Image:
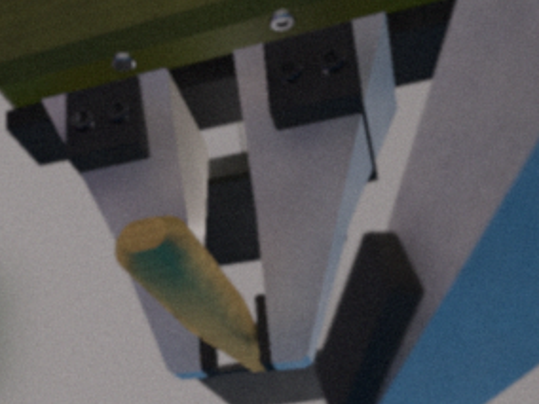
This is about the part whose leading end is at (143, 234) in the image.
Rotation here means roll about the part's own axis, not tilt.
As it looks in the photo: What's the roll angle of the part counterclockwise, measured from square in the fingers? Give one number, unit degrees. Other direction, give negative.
3

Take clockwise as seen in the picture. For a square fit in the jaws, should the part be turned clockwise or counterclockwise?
Clockwise

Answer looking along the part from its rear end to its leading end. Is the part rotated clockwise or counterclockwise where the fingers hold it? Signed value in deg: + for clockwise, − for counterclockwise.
3

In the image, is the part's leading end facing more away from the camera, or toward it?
Toward

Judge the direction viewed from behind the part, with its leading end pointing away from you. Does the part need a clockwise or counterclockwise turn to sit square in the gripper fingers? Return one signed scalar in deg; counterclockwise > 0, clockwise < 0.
3
